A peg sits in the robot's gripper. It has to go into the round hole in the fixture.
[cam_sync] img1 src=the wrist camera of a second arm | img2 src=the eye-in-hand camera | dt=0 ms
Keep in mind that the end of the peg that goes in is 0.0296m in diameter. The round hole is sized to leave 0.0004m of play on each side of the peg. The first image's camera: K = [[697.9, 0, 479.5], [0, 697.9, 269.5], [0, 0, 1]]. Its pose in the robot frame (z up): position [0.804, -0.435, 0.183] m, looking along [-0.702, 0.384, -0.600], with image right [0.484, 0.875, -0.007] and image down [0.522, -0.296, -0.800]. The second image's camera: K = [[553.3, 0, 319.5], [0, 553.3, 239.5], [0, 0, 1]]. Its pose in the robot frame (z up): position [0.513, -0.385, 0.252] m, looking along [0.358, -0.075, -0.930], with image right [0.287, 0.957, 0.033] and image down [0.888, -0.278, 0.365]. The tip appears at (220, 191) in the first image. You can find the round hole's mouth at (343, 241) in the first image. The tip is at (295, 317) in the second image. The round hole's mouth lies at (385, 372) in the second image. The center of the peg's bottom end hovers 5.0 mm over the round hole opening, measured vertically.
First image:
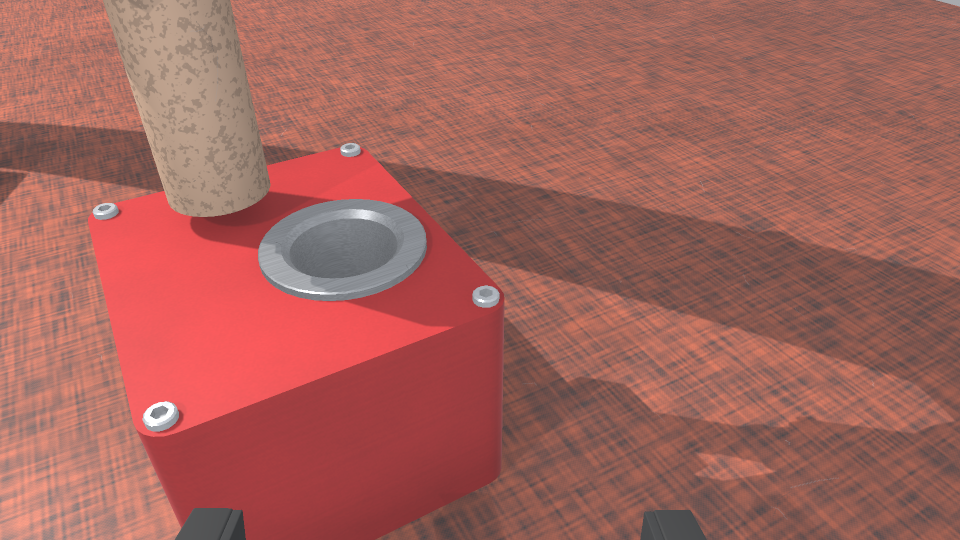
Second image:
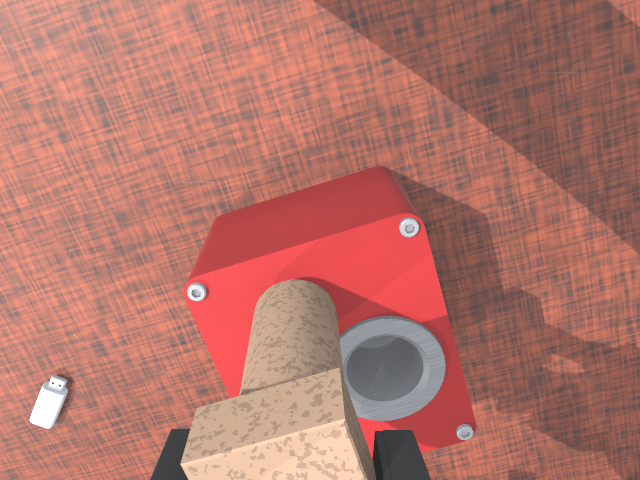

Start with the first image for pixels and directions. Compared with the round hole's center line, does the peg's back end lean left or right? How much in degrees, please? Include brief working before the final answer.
Tip at (220, 191)
50 mm back along its center line: (174, 22)
If it were straight, that would be at (175, 22)
The difference has a component of 1.0 px left
At about 4.11 px/mm, that's 1.0 / 4.11 = 0.2 mm
Its back end leans asin(0.2 / 50) = 0° that way
Answer: 0°
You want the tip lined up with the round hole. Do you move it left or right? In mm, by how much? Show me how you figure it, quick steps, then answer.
Tip at (220, 191), round hole at (343, 241)
Gap along the axis ≈ 5.0 mm
Pushed straight in, it lands at (223, 205)
Its miss has a component of 109.1 px left
Scale that way ≈ 3.52 px/mm
Offset = 109.1 / 3.52 = 31.0 mm
Answer: 31.0 mm right
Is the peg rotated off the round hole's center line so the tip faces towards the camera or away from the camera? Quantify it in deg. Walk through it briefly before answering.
If it were straight, the peg would be seen about 62° from end-on
It's seen about 63° from end-on
Its back end leans 63 - 62 = 1° away from the camera, so its tip points towards the camera
Answer: 1° towards
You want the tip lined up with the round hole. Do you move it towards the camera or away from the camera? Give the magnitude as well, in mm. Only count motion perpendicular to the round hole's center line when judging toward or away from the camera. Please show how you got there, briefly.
The first image: tip at (220, 191), round hole at (343, 241)
The second image: tip at (295, 317), round hole at (385, 372)
Let g be the gap along the axis, d the offset away from the first image's camera, and s the offset to the right in the first image
s ≈ -31.0 mm
In the first image it looks 20.0 mm out along the axis: 0.83 g + 0.55 d + 0.05 s = 20.0
In the second image it looks -25.7 mm out along the axis: 0.59 g - 0.8 d + 0.1 s = -25.7
Solving: g = 4.9 mm, d = 31.8 mm
Answer: 31.8 mm towards
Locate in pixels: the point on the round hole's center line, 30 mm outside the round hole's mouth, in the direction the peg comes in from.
(328, 144)
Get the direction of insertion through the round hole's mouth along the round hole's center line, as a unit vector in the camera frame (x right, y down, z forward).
[0.01, 0.80, 0.60]
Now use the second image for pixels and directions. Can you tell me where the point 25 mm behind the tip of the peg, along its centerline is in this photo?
(294, 355)
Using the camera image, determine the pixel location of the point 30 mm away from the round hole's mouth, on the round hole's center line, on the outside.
(398, 424)
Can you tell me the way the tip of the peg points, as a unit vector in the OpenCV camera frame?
[-0.03, -0.35, 0.94]
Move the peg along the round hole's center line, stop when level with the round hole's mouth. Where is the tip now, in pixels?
(295, 310)
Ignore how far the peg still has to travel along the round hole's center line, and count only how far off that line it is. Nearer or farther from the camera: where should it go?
farther
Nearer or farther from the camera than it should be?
nearer
